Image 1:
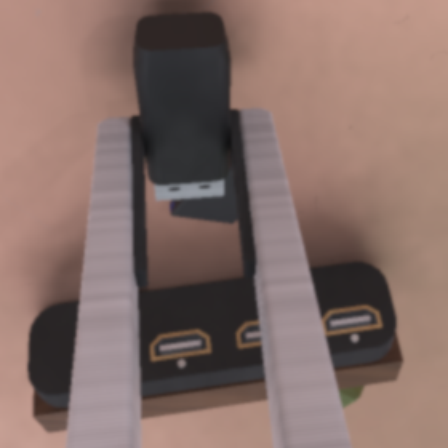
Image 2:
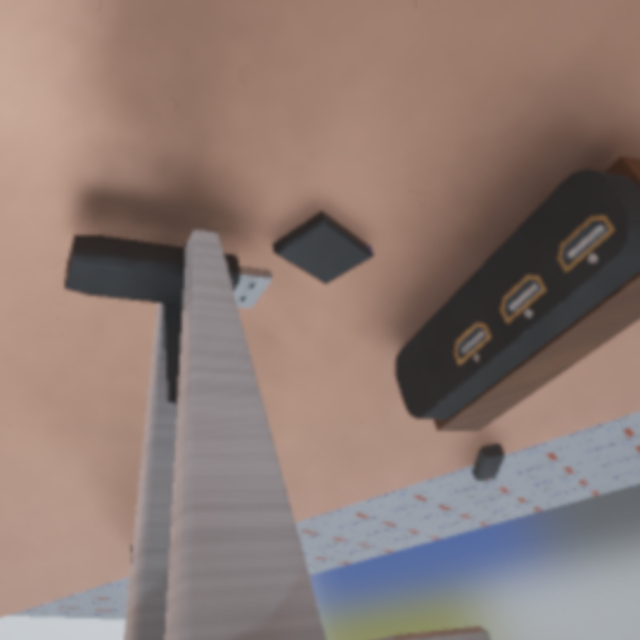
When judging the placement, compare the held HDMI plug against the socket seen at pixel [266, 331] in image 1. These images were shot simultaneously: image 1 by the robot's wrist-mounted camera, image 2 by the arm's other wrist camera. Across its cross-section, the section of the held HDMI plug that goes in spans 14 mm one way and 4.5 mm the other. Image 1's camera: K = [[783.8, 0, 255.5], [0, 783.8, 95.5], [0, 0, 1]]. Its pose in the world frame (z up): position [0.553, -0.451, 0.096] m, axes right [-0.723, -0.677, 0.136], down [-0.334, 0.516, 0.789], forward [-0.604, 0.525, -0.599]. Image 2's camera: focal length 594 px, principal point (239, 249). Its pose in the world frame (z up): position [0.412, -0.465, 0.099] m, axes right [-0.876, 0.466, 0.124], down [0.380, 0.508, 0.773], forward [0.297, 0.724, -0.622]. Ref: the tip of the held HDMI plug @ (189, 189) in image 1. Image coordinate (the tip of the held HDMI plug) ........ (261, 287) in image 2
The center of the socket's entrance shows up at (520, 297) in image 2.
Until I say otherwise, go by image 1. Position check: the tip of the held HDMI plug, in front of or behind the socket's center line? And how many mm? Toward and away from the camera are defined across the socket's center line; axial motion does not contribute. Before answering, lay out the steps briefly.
Image 1: tip at (189, 189), socket at (266, 331)
Image 2: tip at (261, 287), socket at (520, 297)
Let g be the gap along the axis, d the offset away from image 1's camera, and s the offset to the right in image 1
s ≈ -13.9 mm
In image 1 it looks 29.4 mm out along the axis: 0.35 g + 0.93 d + 0.08 s = 29.4
In image 2 it looks 61.1 mm out along the axis: 0.73 g + 0.42 d - 0.54 s = 61.1
Solving: g = 69.6 mm, d = 6.6 mm
So: Behind, 6.6 mm
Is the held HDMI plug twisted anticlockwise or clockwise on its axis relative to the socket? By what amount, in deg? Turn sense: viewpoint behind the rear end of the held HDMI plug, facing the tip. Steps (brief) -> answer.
Across its tip, its midline runs from (155, 191) to (222, 186)
Matched to the socket, that would run from (155, 192) to (222, 186)
So it's rolled about 1° clockwise
So: Clockwise, 1°
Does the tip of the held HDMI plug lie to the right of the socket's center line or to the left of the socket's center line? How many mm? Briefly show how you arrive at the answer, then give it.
Tip at (189, 189), socket at (266, 331)
Gap along the axis ≈ 69.8 mm
Pushed straight in, it lands at (213, 315)
Its miss has a component of 50.0 px to the left
Scale that way ≈ 3.6 px/mm
Offset = 50.0 / 3.6 = 13.9 mm
So: Left, 13.9 mm
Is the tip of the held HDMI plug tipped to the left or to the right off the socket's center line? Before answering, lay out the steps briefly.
Tip at (189, 189)
30 mm back along its center line: (184, 102)
If it were straight, that would be at (173, 104)
The difference has a component of 11.5 px to the right
At about 5.61 px/mm, that's 11.5 / 5.61 = 2.0 mm
Its rear end leans asin(2.0 / 30) = 4° that way, so its tip points to the left
So: Left
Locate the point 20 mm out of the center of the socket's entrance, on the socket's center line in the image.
(264, 303)
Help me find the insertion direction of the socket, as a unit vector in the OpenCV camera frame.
[0.03, 0.60, 0.80]
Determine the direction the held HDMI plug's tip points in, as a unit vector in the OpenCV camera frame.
[-0.04, 0.61, 0.79]
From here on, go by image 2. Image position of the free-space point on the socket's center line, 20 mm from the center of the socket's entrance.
(459, 291)
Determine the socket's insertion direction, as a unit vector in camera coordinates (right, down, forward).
[0.95, 0.09, 0.31]
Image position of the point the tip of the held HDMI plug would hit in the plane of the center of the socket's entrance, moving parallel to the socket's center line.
(481, 304)
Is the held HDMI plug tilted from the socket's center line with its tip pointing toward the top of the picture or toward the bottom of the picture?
Down
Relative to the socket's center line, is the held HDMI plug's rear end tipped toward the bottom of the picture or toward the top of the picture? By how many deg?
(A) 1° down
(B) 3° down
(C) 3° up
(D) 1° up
C
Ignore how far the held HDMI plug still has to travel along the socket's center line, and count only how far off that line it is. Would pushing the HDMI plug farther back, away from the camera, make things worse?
Yes
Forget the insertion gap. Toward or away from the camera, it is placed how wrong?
Too far away from the camera
